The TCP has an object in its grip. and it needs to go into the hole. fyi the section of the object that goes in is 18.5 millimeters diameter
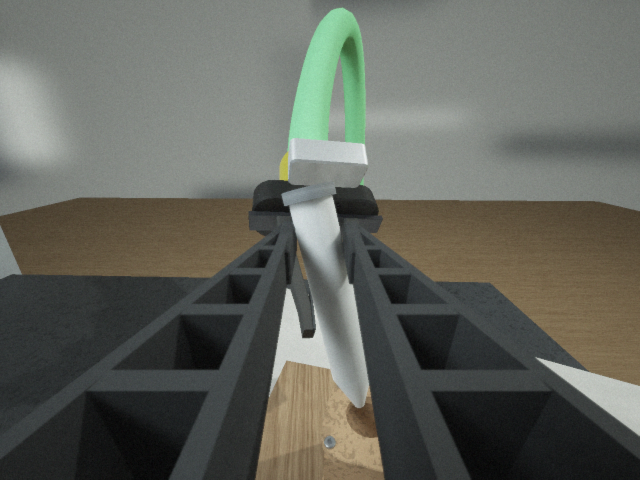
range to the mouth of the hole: 16.1 cm
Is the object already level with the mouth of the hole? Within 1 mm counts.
no
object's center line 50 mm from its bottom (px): (335, 305)
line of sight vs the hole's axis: 37°
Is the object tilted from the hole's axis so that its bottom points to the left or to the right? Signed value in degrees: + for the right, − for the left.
16
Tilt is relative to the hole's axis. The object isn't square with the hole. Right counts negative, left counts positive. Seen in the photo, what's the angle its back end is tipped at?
16°
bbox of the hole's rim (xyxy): [346, 396, 389, 437]
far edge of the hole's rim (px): (368, 396)
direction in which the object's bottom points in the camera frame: [0.23, 0.96, 0.14]
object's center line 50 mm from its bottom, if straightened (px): (366, 314)
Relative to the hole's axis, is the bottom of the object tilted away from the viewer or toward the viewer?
toward
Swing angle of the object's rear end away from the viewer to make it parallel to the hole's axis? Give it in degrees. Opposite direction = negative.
-9
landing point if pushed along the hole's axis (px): (358, 422)
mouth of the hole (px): (367, 415)
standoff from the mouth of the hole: 12.7 mm
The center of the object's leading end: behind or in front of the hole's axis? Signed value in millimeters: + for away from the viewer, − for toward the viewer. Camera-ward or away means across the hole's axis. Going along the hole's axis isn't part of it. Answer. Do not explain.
-4.8
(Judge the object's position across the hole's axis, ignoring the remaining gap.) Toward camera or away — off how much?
4.8 mm toward the camera.
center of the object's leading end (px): (359, 404)
